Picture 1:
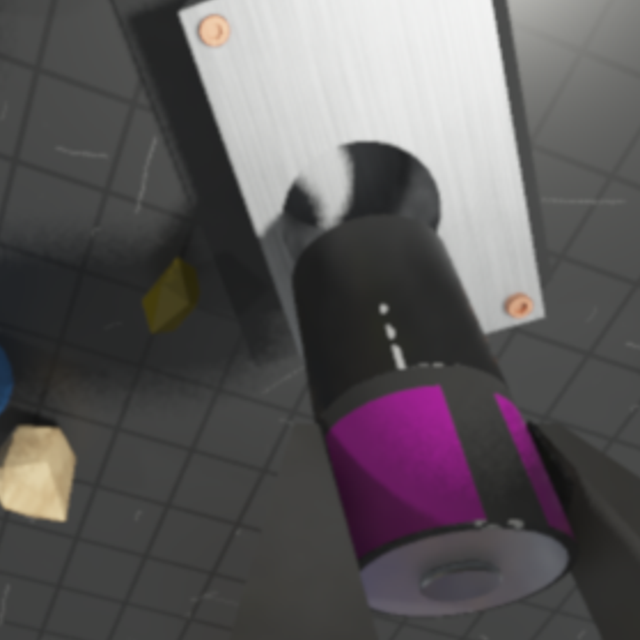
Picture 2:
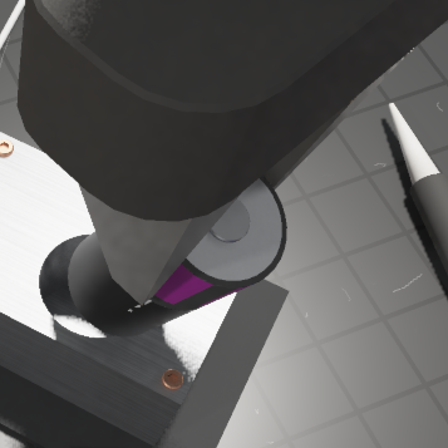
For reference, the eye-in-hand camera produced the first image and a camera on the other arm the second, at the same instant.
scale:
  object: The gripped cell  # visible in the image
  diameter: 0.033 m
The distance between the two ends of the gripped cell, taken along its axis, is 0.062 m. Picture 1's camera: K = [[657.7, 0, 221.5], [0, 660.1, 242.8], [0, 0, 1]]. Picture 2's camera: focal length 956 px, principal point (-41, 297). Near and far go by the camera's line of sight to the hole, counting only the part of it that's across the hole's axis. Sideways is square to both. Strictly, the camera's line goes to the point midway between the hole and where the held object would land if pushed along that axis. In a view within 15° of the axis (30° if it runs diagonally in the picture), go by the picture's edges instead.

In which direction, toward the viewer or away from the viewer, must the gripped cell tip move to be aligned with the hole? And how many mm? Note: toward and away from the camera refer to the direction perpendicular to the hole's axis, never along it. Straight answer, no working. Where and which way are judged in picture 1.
Toward, 6.5 mm
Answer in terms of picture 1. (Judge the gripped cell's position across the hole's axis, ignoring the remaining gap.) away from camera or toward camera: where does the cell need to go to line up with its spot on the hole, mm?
toward camera, 6.5 mm
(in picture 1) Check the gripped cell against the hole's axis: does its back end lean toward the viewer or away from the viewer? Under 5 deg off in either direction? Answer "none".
Away
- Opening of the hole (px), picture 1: (361, 218)
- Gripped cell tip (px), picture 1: (368, 274)
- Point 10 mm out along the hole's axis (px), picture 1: (370, 236)
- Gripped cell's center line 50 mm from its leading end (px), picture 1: (436, 502)
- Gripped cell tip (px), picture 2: (120, 282)
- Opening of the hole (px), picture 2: (96, 284)
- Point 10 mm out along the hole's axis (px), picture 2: (101, 269)
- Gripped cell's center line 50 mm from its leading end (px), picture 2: (202, 233)
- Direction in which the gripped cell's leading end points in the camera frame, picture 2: [-0.25, 0.23, 0.94]
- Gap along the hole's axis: 12.9 mm
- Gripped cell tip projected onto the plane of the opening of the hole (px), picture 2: (113, 301)
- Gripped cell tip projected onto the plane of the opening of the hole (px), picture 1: (357, 249)
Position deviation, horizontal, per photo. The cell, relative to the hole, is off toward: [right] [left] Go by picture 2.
Right
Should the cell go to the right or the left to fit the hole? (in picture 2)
It should go to the left.
